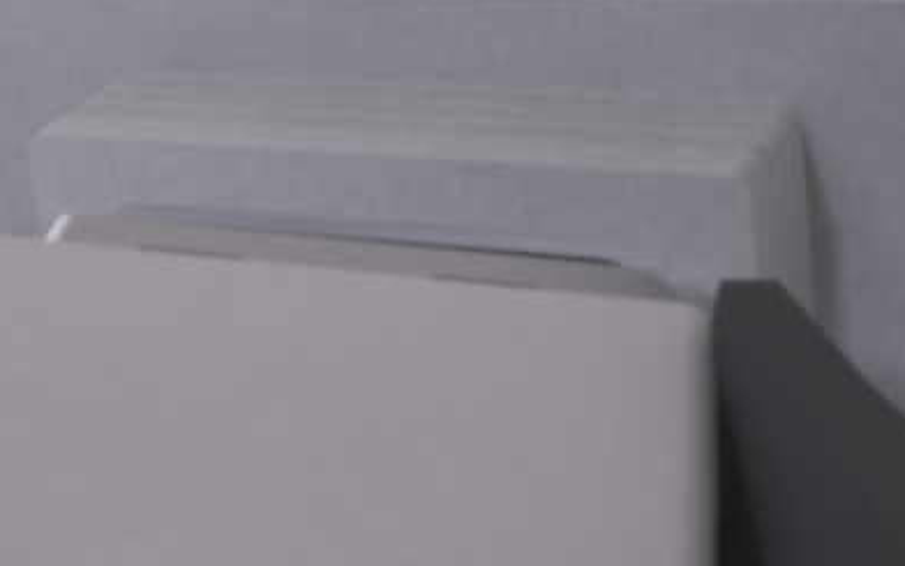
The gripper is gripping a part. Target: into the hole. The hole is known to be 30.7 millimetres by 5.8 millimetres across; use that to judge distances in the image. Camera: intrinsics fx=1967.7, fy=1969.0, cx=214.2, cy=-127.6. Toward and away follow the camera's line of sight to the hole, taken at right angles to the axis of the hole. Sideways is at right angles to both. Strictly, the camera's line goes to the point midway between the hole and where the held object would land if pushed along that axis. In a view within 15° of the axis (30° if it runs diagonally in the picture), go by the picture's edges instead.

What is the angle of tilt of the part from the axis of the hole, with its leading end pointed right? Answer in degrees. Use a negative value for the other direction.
-13.0
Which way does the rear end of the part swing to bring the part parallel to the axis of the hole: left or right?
Left
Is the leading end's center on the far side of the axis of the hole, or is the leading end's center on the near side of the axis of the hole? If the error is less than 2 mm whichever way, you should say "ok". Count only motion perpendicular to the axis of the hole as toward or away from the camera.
Near side
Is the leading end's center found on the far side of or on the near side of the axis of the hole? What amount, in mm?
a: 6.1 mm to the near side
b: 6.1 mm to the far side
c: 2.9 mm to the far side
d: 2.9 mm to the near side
a
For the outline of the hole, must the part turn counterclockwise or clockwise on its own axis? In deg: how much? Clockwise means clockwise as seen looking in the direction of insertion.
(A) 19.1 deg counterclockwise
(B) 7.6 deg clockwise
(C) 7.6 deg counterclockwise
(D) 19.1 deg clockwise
C
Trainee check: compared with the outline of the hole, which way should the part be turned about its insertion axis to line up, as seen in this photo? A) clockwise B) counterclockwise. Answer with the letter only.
B
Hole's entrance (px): (367, 290)
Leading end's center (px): (347, 286)
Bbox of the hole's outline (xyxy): [109, 216, 661, 375]
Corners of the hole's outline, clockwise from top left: (109, 216), (651, 262), (661, 375), (123, 315)
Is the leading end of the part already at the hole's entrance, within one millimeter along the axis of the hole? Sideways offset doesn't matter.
No
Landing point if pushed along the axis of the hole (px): (426, 206)
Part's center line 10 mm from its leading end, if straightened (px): (248, 386)
